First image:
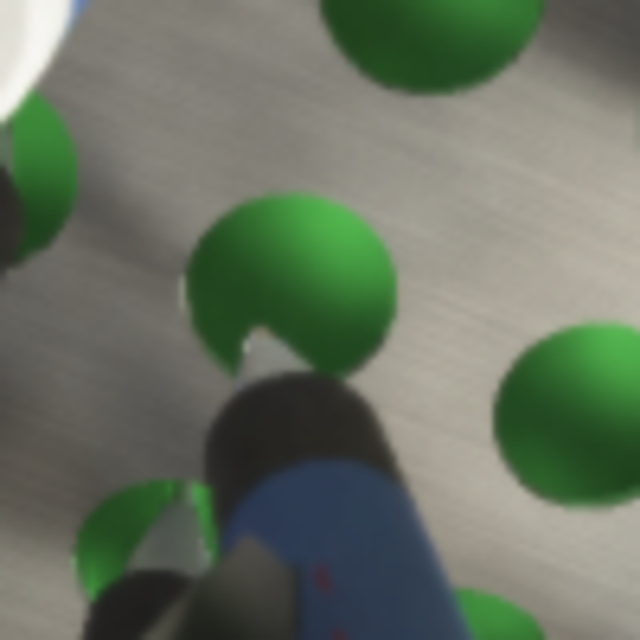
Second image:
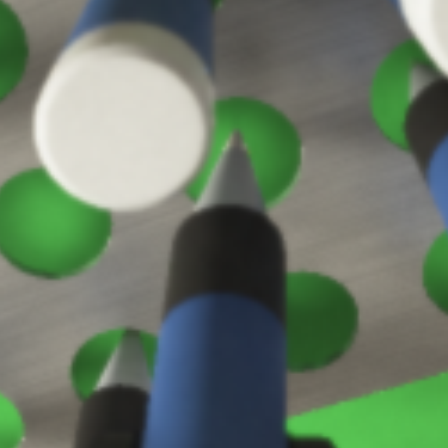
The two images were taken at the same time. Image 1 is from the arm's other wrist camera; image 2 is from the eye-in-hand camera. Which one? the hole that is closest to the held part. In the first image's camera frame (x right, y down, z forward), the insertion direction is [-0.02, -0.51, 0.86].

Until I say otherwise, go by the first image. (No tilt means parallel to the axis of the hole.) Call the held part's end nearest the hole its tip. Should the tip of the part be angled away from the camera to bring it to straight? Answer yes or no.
no
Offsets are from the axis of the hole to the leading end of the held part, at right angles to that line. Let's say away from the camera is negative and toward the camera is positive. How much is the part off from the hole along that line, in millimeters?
-4.6 mm
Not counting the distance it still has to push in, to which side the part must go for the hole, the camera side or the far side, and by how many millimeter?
To the camera side, 4.6 mm.
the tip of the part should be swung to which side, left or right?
right
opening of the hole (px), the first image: [290, 296]
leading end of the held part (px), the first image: [258, 334]
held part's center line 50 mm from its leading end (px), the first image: [311, 510]
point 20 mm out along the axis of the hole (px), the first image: [284, 365]
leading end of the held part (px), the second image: [236, 133]
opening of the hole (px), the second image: [237, 158]
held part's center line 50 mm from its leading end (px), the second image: [225, 300]
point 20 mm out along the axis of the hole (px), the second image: [240, 202]
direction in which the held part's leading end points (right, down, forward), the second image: [0.06, -0.73, 0.68]
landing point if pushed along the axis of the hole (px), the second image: [236, 131]
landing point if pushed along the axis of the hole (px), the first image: [259, 329]
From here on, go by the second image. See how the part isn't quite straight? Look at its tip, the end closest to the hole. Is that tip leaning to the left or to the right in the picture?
Right
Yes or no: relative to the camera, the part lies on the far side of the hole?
No
